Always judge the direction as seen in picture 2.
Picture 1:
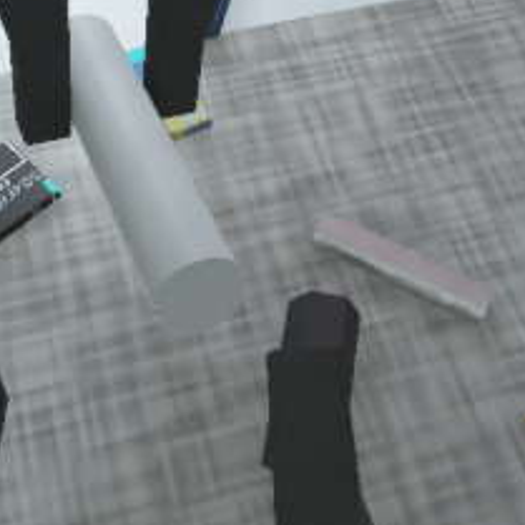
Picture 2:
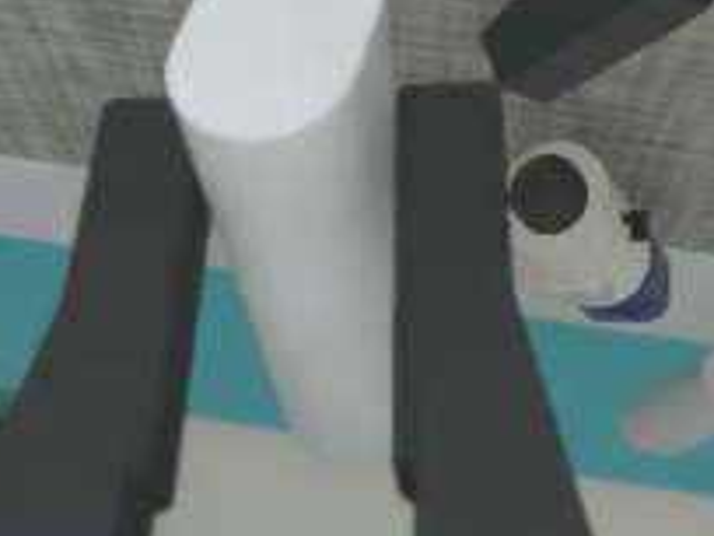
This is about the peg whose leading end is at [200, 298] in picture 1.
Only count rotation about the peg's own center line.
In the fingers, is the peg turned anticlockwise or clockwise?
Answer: clockwise

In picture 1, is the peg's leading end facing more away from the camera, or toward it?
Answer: toward

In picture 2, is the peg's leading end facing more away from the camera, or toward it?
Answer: away

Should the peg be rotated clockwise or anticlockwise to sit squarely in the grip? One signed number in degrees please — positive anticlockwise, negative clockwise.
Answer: 15
